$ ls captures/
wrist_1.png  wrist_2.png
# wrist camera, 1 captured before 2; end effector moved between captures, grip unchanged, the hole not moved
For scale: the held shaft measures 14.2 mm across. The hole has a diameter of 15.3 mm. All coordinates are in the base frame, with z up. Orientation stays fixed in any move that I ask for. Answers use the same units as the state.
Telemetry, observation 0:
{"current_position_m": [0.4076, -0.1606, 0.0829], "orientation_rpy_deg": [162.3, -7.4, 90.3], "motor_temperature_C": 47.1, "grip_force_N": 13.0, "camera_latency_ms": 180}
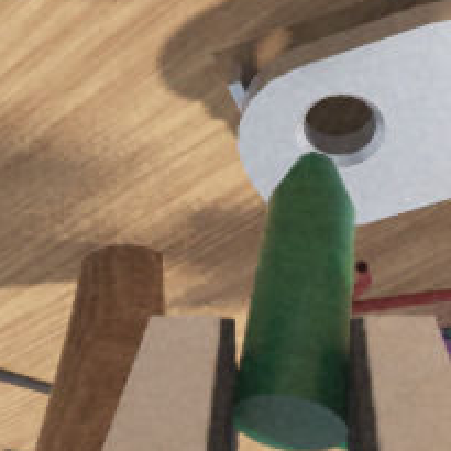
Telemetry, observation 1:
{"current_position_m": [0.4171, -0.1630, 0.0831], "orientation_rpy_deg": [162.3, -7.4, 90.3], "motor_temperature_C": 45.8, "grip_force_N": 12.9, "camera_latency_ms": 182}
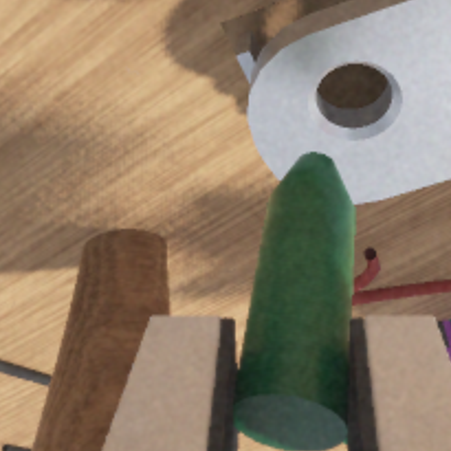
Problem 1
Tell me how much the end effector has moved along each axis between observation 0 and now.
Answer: [0.0095, -0.0024, 0.0002]
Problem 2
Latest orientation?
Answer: [162.3, -7.4, 90.3]
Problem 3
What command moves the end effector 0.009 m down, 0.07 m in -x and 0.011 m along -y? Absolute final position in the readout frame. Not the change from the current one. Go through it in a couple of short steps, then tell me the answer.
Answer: Now at [0.4171, -0.1630, 0.0831]
Move by [-0.0700, -0.0110, -0.0090]
x: 0.4171 - 0.0700 = 0.3471
y: -0.1630 - 0.0110 = -0.1740
z: 0.0831 - 0.0090 = 0.0741
Answer: [0.3471, -0.1740, 0.0741]
